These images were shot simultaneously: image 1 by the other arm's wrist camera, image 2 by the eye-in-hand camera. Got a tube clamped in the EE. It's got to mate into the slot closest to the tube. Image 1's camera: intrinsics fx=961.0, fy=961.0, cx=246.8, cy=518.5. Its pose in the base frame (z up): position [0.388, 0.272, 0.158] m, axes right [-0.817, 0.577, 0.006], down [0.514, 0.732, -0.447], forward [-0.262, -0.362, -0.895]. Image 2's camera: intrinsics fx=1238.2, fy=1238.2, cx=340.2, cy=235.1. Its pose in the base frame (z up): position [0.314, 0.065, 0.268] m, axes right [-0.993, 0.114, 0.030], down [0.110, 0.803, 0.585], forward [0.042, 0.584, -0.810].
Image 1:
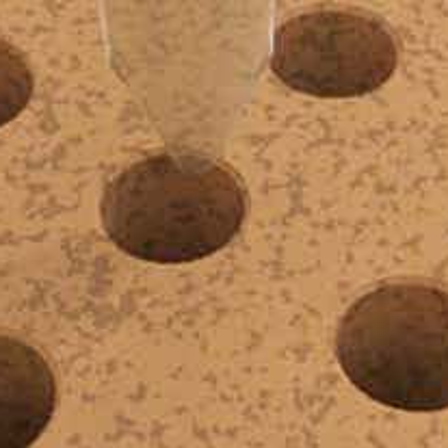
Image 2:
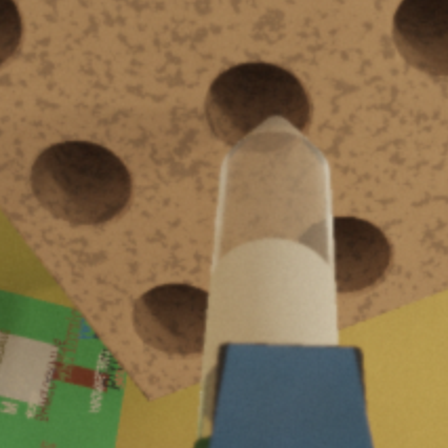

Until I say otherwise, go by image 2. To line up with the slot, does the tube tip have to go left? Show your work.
Leading end at (276, 127), slot at (256, 110)
Gap along the axis ≈ 6.0 mm
Pushed straight in, it lands at (276, 111)
Its miss has a component of 20.1 px right
Scale that way ≈ 5.13 px/mm
Offset = 20.1 / 5.13 = 3.9 mm
=> Yes
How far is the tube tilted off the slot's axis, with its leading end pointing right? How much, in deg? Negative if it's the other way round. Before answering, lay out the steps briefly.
Leading end at (276, 127)
50 mm back along its center line: (272, 289)
If it were straight, that would be at (272, 289)
The difference has a component of 0.0 px right
At about 6.3 px/mm, that's 0.0 / 6.3 = 0.0 mm
Its rear end leans asin(0.0 / 50) = 0° that way
=> 0
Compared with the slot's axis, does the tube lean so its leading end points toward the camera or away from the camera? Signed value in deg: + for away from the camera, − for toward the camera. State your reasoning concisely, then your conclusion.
Leading end at (276, 127)
50 mm back along its center line: (272, 289)
If it were straight, that would be at (272, 289)
The difference has a component of 0.0 px toward the camera
At about 4.95 px/mm, that's 0.0 / 4.95 = 0.0 mm
Its rear end leans asin(0.0 / 50) = 0° that way
=> 0
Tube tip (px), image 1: (195, 161)
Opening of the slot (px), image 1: (171, 203)
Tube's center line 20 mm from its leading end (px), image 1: (188, 27)
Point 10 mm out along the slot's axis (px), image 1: (167, 146)
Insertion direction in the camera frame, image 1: [-0.01, 0.45, 0.89]
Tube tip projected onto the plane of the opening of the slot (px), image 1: (197, 194)
